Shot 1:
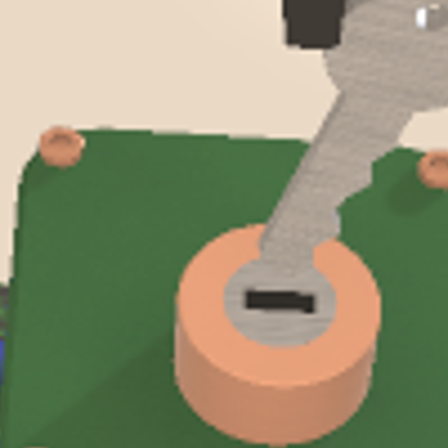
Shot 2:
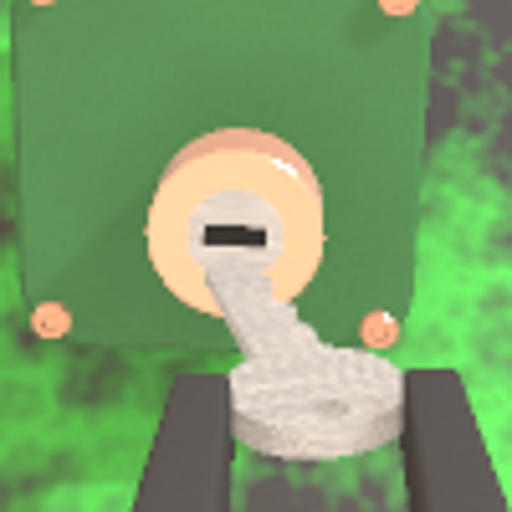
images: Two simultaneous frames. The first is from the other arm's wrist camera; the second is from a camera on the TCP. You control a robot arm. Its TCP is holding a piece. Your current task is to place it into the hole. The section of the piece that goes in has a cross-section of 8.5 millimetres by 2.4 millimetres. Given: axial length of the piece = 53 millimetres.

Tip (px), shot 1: (283, 267)
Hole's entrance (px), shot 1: (280, 301)
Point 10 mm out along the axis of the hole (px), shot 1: (286, 252)
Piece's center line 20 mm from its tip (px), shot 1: (340, 168)
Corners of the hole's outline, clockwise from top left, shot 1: (243, 289), (316, 293), (316, 313), (243, 309)
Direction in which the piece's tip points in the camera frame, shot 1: [-0.34, 0.50, 0.80]
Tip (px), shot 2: (230, 265)
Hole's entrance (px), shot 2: (235, 236)
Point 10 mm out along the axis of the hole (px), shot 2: (232, 259)
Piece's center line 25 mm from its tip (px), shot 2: (275, 335)
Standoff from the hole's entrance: 8.6 mm
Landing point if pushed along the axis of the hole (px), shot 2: (233, 245)
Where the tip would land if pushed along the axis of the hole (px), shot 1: (278, 310)
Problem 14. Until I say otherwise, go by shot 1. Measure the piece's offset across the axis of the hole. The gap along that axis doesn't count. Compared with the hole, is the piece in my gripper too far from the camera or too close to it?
It's too close to the camera.
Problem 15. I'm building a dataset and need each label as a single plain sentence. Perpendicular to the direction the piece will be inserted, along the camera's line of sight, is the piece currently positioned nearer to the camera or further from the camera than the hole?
It is positioned nearer to the camera.
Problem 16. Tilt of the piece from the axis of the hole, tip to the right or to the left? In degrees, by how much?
15° left
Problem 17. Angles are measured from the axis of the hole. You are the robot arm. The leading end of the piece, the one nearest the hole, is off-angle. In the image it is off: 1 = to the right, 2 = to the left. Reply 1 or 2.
2
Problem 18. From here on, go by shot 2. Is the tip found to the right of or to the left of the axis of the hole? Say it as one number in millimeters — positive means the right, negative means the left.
0.0
